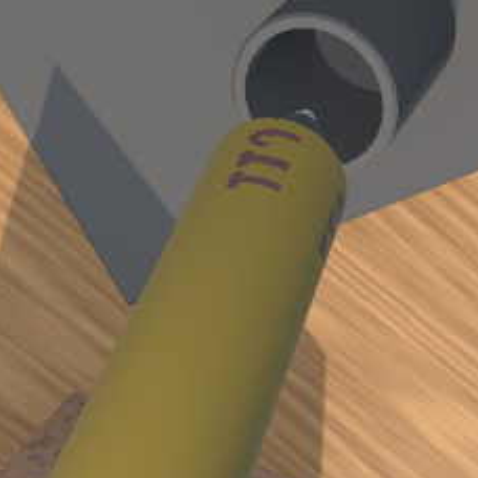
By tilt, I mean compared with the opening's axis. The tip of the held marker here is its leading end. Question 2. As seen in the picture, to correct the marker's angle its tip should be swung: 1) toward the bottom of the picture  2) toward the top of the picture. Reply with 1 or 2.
1

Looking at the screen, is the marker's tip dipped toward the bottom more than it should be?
No

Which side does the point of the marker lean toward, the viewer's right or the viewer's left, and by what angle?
The viewer's left, 5°

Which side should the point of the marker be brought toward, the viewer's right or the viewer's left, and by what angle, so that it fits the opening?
The viewer's right, 5°

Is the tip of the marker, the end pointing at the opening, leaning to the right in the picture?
No

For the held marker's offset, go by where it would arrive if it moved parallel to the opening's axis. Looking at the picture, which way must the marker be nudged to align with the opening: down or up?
Down

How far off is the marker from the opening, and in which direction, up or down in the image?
0.7 mm up

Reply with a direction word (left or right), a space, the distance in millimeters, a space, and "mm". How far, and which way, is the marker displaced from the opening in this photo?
right 1.5 mm
